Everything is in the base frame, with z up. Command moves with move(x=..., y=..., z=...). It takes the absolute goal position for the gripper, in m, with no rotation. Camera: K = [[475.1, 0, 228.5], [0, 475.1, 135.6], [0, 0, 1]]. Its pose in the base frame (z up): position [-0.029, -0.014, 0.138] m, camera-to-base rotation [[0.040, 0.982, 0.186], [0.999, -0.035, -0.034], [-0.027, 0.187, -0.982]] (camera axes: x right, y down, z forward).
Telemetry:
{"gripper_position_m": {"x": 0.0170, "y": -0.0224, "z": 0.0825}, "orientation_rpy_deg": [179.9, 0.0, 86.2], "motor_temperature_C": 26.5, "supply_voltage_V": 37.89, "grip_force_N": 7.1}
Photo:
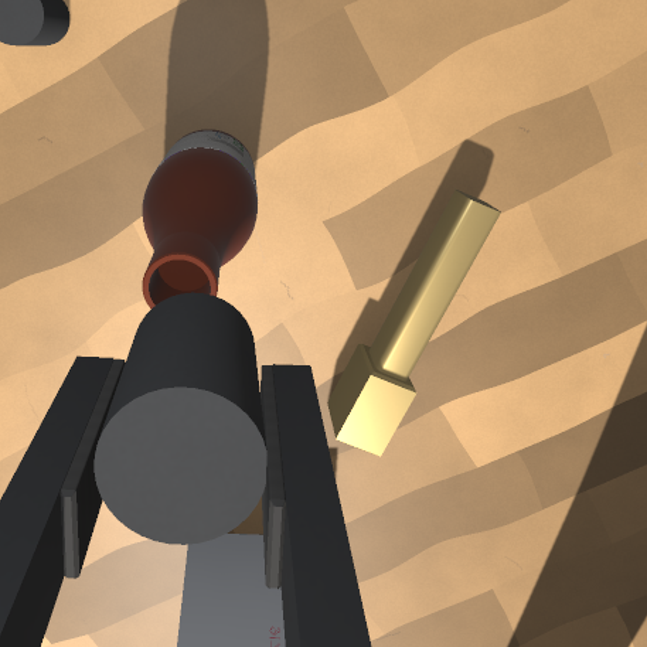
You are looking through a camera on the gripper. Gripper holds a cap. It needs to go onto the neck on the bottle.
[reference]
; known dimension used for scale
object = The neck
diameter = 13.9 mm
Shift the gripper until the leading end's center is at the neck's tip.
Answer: move(x=0.0166, y=-0.0268, z=0.0653)

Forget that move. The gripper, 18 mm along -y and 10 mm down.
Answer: move(x=0.0170, y=-0.0404, z=0.0725)
